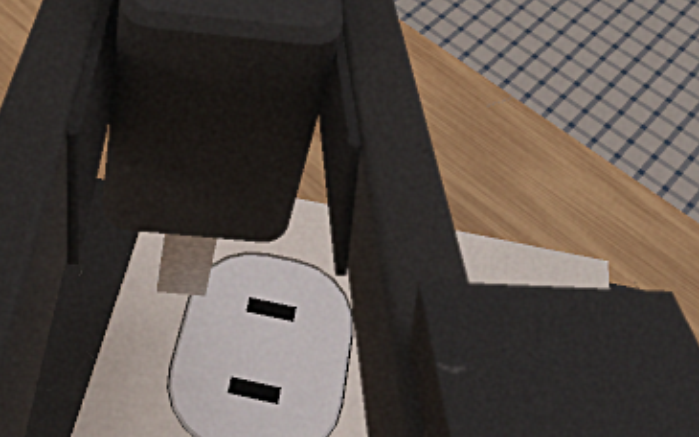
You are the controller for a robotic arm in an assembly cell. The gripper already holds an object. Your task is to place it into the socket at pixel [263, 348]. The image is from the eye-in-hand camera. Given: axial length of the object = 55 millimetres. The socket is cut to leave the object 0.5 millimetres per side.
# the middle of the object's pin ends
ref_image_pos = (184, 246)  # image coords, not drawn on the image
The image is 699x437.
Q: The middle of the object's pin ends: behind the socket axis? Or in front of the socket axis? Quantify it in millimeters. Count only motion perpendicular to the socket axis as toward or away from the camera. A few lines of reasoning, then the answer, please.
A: Bottom at (184, 246), socket at (263, 348)
Gap along the axis ≈ 21.5 mm
Pushed straight in, it lands at (181, 332)
Its miss has a component of 9.9 px away from the viewer
Scale that way ≈ 6.48 px/mm
Offset = 9.9 / 6.48 = 1.5 mm
So: 1.5 mm behind
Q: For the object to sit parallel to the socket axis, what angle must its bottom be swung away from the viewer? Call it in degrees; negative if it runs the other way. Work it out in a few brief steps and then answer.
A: If it were straight, the object would be seen about 34° from end-on
It's seen about 33° from end-on
Its upper end leans 34 - 33 = 1° toward the viewer, so its bottom points away from the viewer
So: -1
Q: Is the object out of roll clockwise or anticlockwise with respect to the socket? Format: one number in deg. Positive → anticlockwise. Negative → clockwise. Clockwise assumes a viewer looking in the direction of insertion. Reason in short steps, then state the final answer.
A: Across its bottom, its midline runs from (160, 244) to (207, 248)
Matched to the socket, that would run from (161, 240) to (207, 252)
So it's rolled about 11° anticlockwise
So: 11
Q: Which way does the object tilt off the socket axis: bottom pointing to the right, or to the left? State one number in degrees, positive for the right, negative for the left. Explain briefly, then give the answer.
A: Bottom at (184, 246)
30 mm back along its center line: (209, 102)
If it were straight, that would be at (189, 97)
The difference has a component of 20.6 px to the right
At about 8.57 px/mm, that's 20.6 / 8.57 = 2.4 mm
Its upper end leans asin(2.4 / 30) = 5° that way, so its bottom points to the left
So: -5
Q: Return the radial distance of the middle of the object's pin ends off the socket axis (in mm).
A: 12.1
